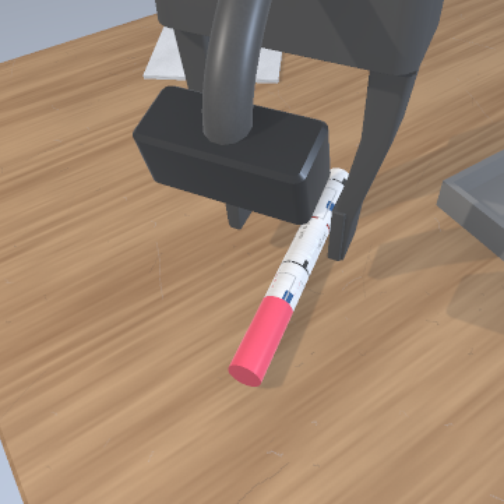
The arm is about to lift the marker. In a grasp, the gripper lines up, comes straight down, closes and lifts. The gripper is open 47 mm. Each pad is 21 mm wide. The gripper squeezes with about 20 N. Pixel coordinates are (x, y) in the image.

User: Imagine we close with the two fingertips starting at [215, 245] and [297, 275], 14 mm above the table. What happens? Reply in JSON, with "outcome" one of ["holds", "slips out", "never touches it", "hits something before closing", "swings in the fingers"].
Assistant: {"outcome": "hits something before closing"}
